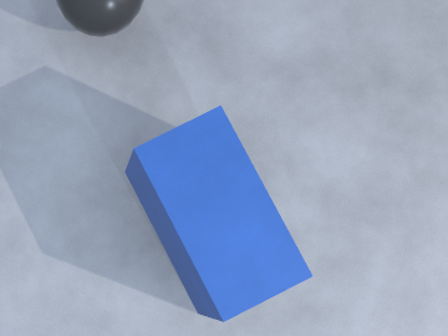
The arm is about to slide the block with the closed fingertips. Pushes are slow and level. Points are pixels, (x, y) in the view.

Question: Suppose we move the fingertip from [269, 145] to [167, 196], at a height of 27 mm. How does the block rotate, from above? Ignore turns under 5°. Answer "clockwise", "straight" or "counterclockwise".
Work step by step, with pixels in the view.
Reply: In the view, it goes mostly left.
The center of mass is at [208, 218].
The push's line passes above the center of mass.
Pushing left, above the center of mass, turns it counterclockwise.
Answer: counterclockwise
